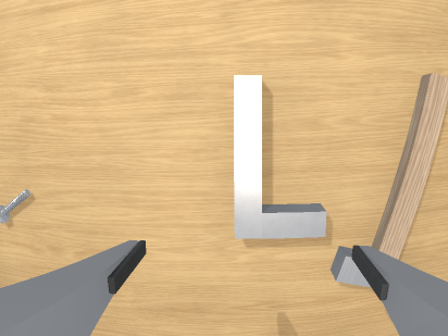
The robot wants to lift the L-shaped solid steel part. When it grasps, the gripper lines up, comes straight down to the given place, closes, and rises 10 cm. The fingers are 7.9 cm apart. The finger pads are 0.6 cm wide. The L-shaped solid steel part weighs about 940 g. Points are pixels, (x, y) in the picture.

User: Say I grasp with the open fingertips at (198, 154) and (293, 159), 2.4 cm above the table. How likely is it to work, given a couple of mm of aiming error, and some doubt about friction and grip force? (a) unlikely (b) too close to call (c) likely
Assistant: b
